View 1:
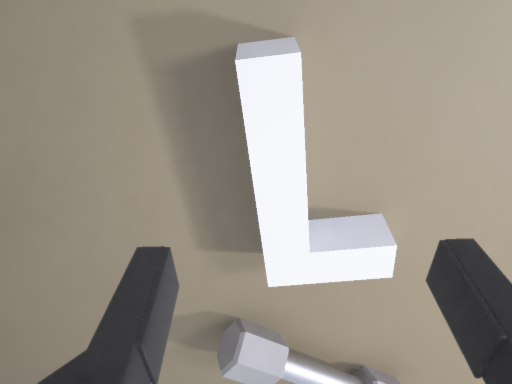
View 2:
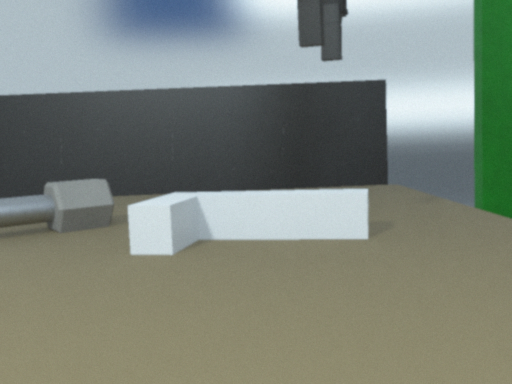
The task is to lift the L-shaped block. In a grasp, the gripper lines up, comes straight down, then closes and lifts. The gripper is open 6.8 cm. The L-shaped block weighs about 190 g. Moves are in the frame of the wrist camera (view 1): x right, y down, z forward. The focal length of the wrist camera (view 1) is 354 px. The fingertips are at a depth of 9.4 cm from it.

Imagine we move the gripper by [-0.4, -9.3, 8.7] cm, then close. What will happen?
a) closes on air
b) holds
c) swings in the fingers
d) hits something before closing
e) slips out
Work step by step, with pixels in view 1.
Open fingertips: [206, 49] and [339, 44]
Their height above the table: 0.8 cm
Way in: clear.
The fingers overlap it by 2.5 cm from their tips.
Width at the pads: 3.0 cm
Once gripped, the pads press on it head-on.
Weight: about 190 g
Center of mass: [299, 199], 9.2 cm horizontally from the middle of where it's gripped
The pads can hold that.
Answer: b

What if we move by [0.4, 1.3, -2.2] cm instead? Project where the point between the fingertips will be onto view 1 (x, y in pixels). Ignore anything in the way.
[334, 349]
